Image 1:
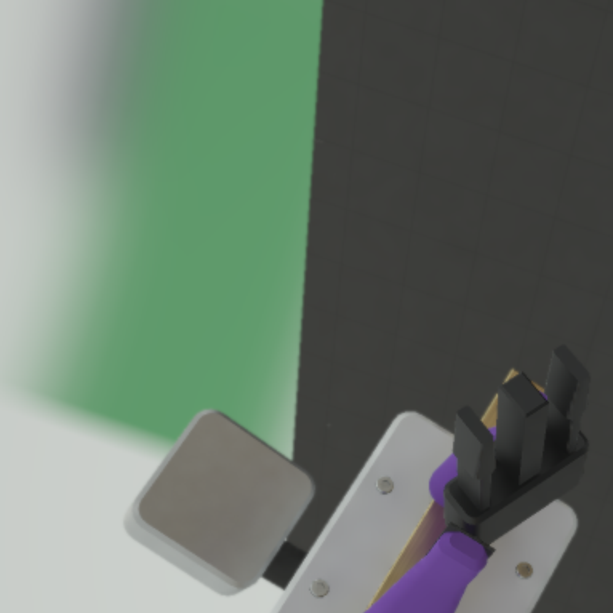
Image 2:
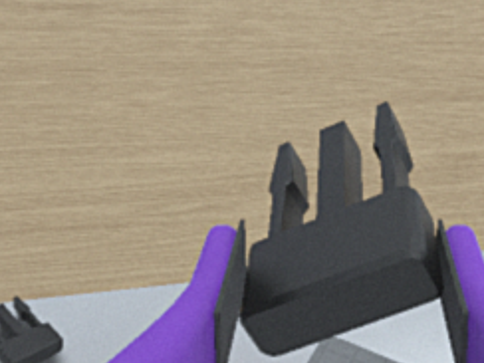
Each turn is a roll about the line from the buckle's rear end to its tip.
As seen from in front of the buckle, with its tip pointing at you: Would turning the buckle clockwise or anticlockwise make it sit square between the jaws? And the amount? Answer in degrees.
26 degrees anticlockwise
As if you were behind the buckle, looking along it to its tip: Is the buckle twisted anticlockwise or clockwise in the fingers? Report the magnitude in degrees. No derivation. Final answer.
26 degrees anticlockwise
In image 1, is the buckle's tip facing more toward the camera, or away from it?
toward
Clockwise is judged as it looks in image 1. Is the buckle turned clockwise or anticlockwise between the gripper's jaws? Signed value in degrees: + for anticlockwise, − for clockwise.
-26
